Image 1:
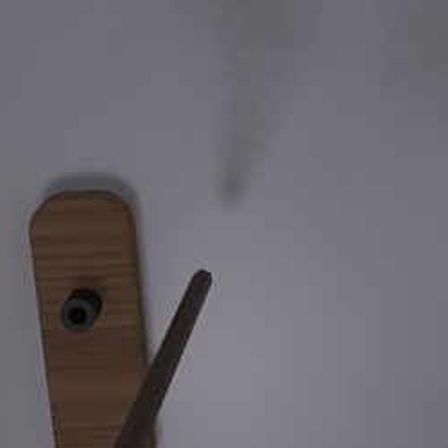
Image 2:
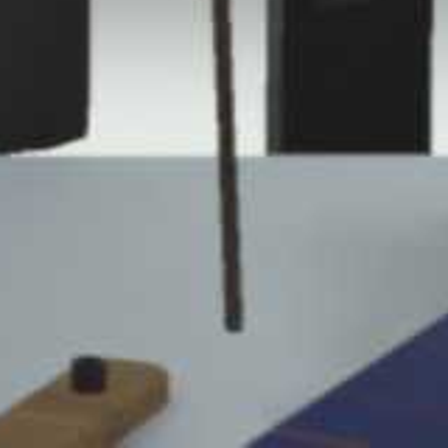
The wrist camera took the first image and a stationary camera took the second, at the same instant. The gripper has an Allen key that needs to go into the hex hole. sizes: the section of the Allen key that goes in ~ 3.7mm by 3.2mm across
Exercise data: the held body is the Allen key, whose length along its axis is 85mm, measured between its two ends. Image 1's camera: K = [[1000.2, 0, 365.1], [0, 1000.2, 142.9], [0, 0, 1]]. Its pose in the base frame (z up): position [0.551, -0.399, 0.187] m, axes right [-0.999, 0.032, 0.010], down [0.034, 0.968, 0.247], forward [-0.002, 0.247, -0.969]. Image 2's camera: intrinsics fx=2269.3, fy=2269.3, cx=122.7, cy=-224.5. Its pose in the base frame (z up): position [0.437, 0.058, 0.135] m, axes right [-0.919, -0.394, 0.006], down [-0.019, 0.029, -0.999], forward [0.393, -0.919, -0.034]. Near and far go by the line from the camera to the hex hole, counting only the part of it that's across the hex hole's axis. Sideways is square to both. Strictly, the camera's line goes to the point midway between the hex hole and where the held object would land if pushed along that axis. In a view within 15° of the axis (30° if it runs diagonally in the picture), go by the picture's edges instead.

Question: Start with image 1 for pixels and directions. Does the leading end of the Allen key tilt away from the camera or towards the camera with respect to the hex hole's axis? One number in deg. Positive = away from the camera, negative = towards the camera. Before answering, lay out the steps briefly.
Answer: Leading end at (203, 277)
50 mm back along its center line: (134, 434)
If it were straight, that would be at (147, 420)
The difference has a component of 17.9 px away from the camera
At about 6.83 px/mm, that's 17.9 / 6.83 = 2.6 mm
Its tail end leans asin(2.6 / 50) = 3° that way, so its leading end points towards the camera
Answer: -3
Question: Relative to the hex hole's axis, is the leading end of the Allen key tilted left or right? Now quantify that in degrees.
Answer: Right, 1 deg
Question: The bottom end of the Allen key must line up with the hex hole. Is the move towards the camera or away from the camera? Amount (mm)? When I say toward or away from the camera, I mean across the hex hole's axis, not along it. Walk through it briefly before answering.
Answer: Image 1: leading end at (203, 277), hex hole at (77, 315)
Image 2: leading end at (234, 330), hex hole at (88, 360)
Let g be the gap along the axis, d the offset away from image 1's camera, and s the offset to the right in image 1
s ≈ 17.0 mm
In image 1 it looks -16.7 mm out along the axis: 0.47 g + 0.88 d - 0.08 s = -16.7
In image 2 it looks 5.4 mm out along the axis: 0.96 g - 0.16 d - 0.23 s = 5.4
Solving: g = 6.2 mm, d = -20.8 mm
Answer: Away, 20.8 mm
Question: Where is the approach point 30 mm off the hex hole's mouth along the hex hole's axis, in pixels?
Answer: (27, 393)
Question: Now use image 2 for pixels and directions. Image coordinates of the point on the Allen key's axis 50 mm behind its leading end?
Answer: (223, 62)
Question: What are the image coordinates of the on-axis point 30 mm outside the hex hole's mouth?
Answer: (89, 199)
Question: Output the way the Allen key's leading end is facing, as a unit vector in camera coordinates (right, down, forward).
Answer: [0.04, 1.00, 0.06]
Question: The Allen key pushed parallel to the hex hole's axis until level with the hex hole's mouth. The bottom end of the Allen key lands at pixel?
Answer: (234, 363)
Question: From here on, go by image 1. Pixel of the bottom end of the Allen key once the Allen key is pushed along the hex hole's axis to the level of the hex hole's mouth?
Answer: (208, 264)
